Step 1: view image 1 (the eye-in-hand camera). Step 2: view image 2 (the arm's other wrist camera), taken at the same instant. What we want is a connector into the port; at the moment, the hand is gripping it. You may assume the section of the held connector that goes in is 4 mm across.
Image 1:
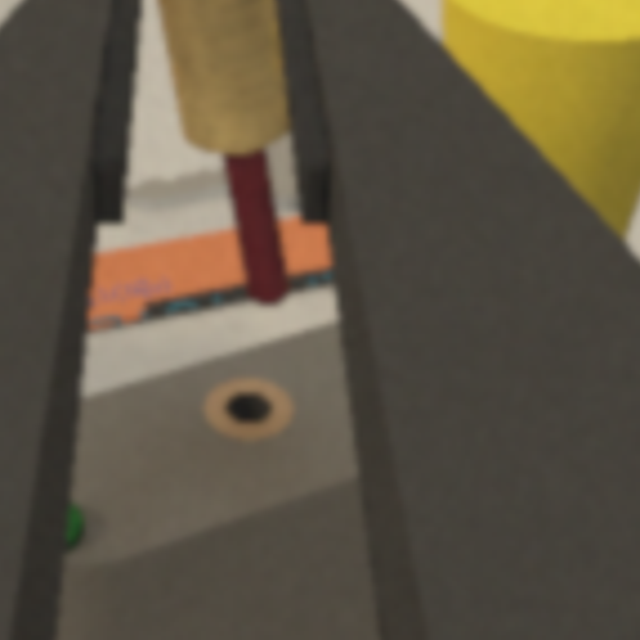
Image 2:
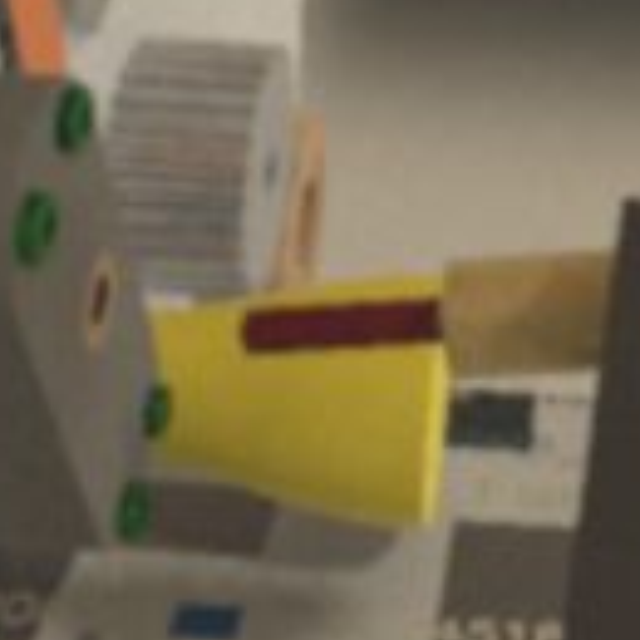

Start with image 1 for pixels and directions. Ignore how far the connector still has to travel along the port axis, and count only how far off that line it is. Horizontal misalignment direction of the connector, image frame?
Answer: right
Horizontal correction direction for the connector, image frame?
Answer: left
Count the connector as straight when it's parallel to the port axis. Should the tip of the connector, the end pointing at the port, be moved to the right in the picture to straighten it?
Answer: No
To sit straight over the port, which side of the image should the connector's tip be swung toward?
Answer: Left
